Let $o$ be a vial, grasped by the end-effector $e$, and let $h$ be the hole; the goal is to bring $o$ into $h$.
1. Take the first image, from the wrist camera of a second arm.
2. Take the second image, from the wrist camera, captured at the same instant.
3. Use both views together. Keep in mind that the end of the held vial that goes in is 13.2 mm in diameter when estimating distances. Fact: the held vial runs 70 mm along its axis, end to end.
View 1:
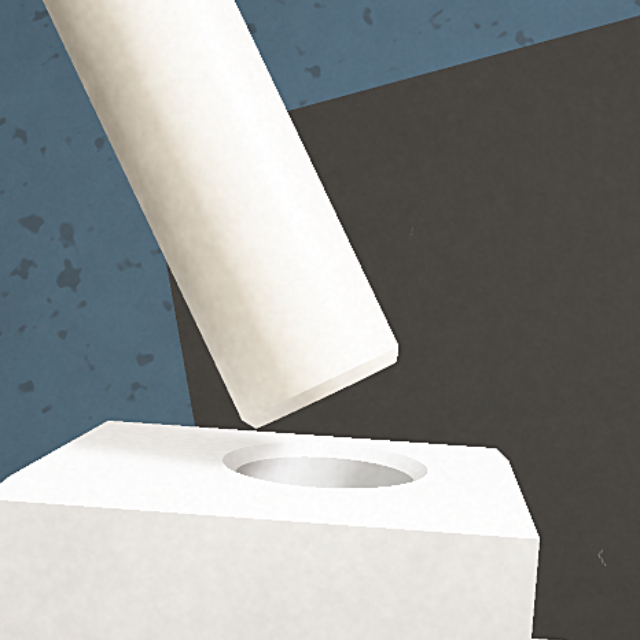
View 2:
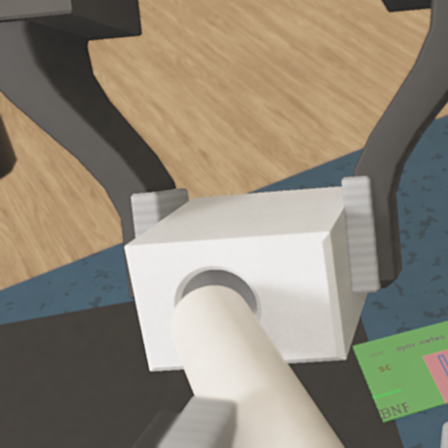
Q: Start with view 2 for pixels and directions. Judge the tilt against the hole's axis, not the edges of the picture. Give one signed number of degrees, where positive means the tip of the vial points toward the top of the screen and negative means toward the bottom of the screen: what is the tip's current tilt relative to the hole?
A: 2

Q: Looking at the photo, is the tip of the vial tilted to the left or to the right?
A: To the left.

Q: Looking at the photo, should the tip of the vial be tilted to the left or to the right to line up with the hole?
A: To the right.
